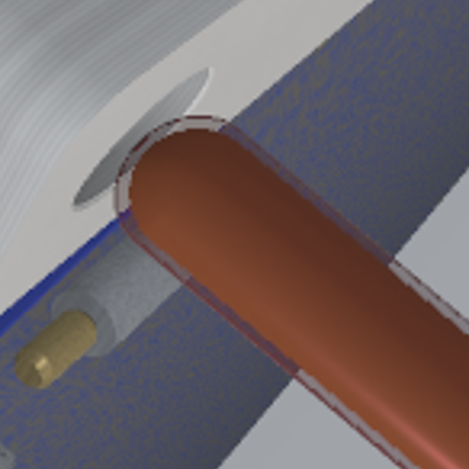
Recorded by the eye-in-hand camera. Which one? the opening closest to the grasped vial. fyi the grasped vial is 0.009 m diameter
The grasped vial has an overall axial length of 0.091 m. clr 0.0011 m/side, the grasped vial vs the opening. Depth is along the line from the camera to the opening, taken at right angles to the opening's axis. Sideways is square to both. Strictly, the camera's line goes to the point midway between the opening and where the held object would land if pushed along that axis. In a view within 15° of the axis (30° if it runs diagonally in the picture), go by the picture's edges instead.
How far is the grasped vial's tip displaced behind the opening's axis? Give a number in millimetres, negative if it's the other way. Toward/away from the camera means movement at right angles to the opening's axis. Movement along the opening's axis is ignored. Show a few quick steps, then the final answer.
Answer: Leading end at x=140, y=143, opening at x=146, y=137
Gap along the axis ≈ 0.2 mm
Pushed straight in, it lands at x=138, y=141
Its miss has a component of 2.6 px toward the viewer
Scale that way ≈ 2.94 px/mm
Offset = 2.6 / 2.94 = 0.9 mm
Answer: -0.9

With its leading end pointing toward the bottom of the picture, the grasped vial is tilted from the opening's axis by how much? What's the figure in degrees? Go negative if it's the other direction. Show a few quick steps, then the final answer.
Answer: Leading end at x=140, y=143
20 mm back along its center line: x=359, y=328
If it were straight, that would be at x=359, y=328
The difference has a component of 0.0 px toward the bottom of the picture
At about 17.35 px/mm, that's 0.0 / 17.35 = 0.0 mm
Its tail end leans asin(0.0 / 20) = 0° that way
Answer: 0
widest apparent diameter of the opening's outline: 191 px
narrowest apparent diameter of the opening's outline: 33 px
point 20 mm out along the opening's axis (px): x=363, y=320
